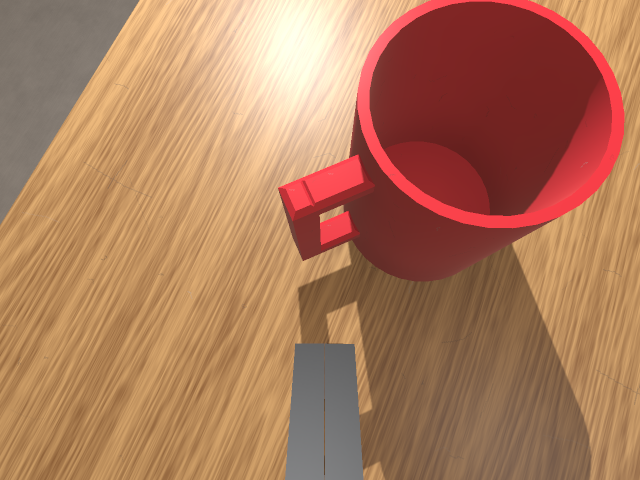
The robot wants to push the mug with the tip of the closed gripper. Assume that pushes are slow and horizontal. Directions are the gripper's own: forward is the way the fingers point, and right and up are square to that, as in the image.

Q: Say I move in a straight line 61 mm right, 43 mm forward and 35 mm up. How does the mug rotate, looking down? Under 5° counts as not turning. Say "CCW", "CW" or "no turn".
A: CCW
